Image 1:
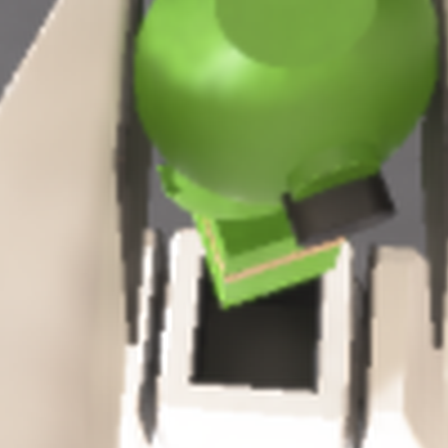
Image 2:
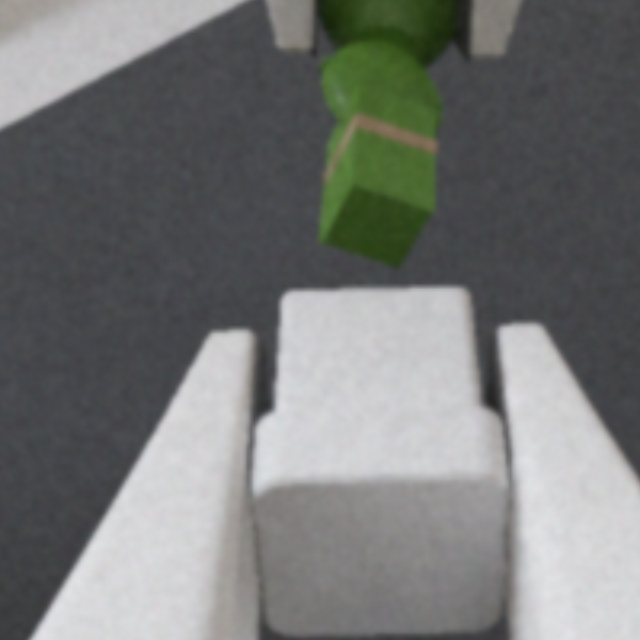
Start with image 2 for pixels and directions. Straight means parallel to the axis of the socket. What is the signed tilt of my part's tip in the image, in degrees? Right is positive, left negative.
-3°

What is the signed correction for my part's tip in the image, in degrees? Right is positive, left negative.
3°

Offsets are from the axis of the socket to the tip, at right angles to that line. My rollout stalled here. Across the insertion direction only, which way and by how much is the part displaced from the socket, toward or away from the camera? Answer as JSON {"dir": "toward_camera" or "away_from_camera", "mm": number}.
{"dir": "away_from_camera", "mm": 2.2}

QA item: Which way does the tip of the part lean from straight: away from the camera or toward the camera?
The tip leans 3° away from the camera.

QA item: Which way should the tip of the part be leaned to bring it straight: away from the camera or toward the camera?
The tip should be leaned 3° toward the camera.
